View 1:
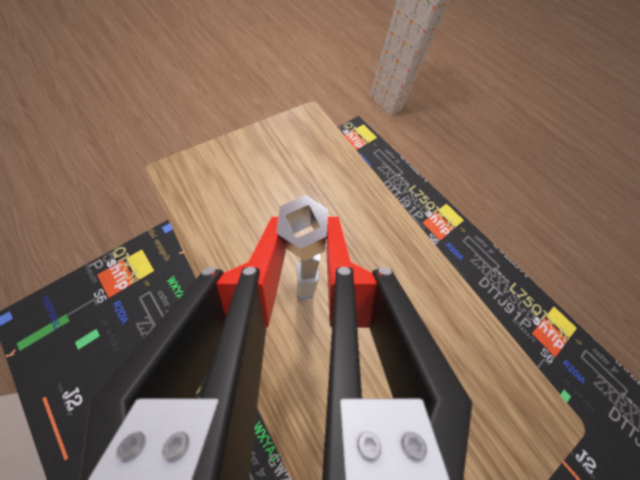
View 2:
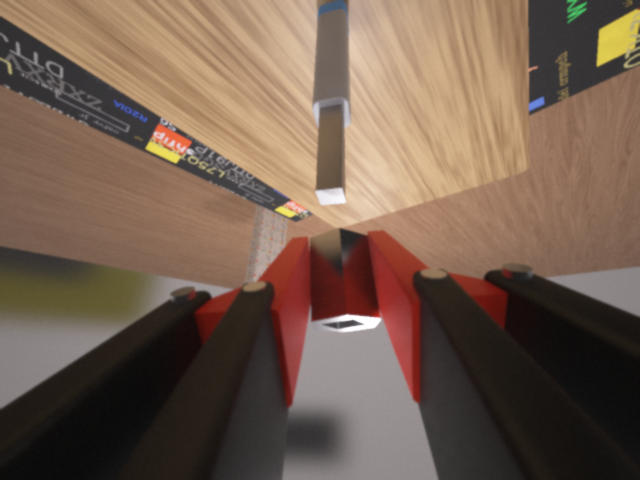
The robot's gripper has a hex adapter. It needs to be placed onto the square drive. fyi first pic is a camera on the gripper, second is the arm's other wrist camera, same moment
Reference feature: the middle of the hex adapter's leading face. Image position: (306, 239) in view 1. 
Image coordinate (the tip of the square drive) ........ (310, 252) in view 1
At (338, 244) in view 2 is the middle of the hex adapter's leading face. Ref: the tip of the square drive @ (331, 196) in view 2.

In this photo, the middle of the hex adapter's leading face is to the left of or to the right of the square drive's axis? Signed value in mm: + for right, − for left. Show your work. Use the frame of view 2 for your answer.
Leading end at (338, 244), square drive at (331, 196)
Gap along the axis ≈ 24.6 mm
Pushed straight on, it lands at (338, 196)
Its miss has a component of 7.2 px right
Scale that way ≈ 2.08 px/mm
Offset = 7.2 / 2.08 = 3.5 mm
So: 3.5
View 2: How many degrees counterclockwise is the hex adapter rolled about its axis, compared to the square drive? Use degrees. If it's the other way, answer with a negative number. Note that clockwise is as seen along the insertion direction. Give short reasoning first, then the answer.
Across its leading end, its midline runs from (313, 252) to (365, 235)
Matched to the square drive, that would run from (309, 248) to (367, 240)
So it's rolled about 19° counterclockwise
So: 19
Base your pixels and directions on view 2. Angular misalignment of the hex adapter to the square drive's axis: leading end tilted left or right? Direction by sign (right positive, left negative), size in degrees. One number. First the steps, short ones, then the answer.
Leading end at (338, 244)
30 mm back along its center line: (343, 313)
If it were straight, that would be at (338, 315)
The difference has a component of 5.5 px right
At about 2.6 px/mm, that's 5.5 / 2.6 = 2.1 mm
Its back end leans asin(2.1 / 30) = 4° that way, so its leading end points left
So: -4
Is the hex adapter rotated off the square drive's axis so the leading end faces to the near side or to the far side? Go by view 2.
far side
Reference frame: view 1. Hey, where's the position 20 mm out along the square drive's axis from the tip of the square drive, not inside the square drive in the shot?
(311, 242)
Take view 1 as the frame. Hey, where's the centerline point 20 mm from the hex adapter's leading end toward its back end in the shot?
(304, 229)
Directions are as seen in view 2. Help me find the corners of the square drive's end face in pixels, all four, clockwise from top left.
(315, 190), (342, 187), (345, 202), (321, 205)
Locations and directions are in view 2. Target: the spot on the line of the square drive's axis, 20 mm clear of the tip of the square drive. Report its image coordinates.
(330, 234)
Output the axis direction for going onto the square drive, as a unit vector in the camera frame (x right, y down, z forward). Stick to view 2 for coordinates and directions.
[0.03, -0.92, 0.40]
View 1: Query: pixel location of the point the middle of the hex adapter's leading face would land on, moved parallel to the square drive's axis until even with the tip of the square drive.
(305, 252)
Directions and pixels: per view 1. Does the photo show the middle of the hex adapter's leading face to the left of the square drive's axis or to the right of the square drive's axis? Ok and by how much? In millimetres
left, 3.4 mm
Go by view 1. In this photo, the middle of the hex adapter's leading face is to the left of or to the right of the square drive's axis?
left
